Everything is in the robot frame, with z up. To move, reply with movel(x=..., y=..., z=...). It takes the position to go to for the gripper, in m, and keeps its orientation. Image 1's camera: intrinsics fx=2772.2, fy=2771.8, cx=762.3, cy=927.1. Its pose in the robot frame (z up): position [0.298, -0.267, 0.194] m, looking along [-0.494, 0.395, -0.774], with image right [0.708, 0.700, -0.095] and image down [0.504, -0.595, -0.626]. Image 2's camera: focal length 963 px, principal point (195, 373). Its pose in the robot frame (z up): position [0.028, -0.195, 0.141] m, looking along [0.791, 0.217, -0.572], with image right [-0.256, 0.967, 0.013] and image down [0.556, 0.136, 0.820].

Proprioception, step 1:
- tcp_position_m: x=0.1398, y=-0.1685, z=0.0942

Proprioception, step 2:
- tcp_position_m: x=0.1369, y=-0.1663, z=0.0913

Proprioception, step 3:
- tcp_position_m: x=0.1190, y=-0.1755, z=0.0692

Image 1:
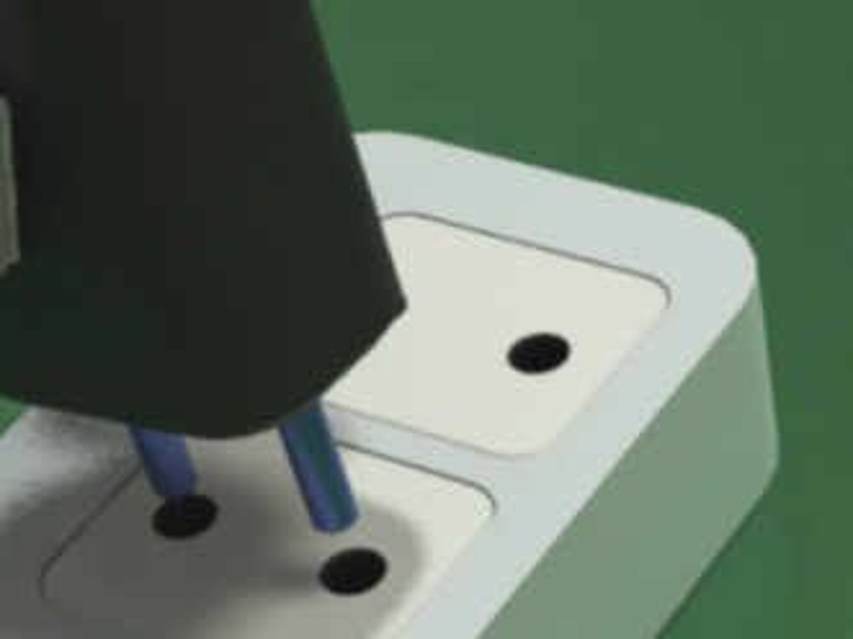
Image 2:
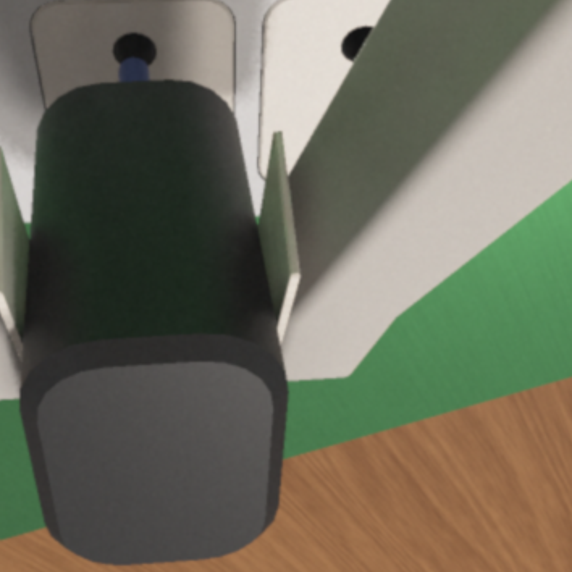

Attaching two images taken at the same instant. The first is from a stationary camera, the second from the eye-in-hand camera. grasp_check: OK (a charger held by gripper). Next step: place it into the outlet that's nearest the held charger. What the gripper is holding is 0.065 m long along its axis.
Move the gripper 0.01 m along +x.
movel(x=0.1290, y=-0.1755, z=0.0692)
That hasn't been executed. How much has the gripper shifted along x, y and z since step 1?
x=-0.0208, y=-0.0070, z=-0.0250
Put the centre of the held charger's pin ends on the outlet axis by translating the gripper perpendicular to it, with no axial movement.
movel(x=0.1186, y=-0.1754, z=0.0692)
